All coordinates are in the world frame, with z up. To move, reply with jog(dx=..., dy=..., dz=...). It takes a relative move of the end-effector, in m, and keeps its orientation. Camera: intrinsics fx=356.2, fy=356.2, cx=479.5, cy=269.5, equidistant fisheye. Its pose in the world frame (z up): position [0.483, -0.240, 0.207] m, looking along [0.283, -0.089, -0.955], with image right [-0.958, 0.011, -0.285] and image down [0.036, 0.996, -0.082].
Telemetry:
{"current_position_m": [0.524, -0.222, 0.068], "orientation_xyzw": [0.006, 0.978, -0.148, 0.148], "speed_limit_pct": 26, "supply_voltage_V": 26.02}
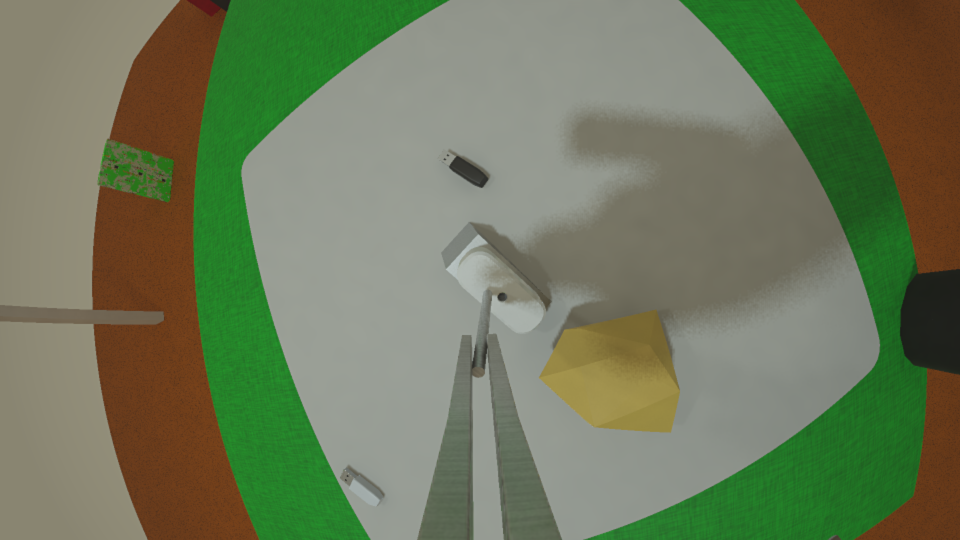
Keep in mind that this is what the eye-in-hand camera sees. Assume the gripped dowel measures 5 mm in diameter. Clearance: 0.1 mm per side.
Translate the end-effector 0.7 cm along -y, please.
jog(dx=0.000, dy=-0.007, dz=0.000)
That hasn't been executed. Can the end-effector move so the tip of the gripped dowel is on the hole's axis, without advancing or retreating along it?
jog(dx=-0.008, dy=0.003, dz=-0.003)
